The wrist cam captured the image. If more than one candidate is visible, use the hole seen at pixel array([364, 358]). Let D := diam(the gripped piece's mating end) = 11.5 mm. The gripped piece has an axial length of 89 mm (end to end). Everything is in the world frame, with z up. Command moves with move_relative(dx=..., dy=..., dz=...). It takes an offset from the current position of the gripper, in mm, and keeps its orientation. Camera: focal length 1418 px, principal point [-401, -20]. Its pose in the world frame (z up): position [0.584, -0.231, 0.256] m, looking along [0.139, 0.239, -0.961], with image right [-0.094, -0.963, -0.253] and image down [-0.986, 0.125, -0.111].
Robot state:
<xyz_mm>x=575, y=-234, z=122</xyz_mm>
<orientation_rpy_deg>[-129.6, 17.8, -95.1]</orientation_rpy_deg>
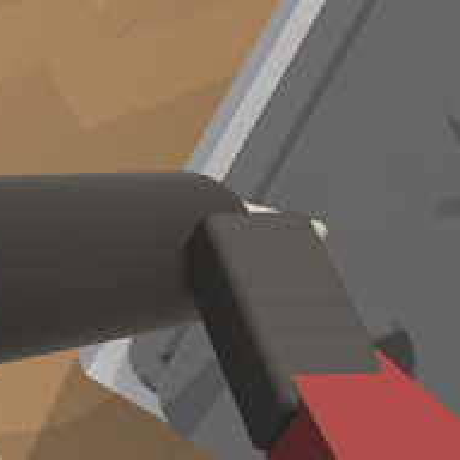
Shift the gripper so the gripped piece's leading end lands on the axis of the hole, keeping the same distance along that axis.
move_relative(dx=-16, dy=-5, dz=0)
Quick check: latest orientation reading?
[-129.6, 17.8, -95.1]
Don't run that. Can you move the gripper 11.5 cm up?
move_relative(dx=0, dy=0, dz=115)
